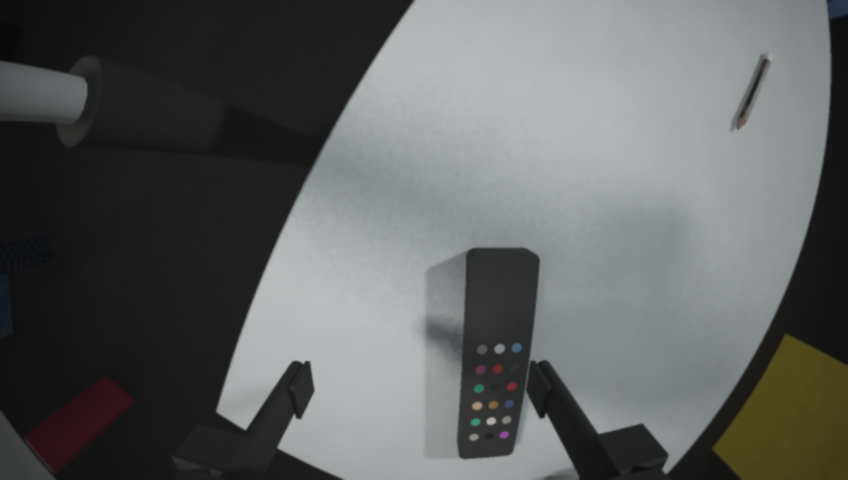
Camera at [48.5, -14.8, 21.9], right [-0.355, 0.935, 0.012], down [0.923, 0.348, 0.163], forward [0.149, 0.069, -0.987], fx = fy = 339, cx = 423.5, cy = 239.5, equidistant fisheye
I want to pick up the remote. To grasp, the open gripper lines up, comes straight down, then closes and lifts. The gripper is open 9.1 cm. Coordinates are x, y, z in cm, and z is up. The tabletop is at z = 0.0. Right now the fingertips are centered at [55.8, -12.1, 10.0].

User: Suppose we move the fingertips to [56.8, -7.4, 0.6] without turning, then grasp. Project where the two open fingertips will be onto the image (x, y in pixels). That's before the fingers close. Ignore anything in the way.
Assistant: [412, 337] and [539, 333]

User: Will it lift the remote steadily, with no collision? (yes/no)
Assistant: yes
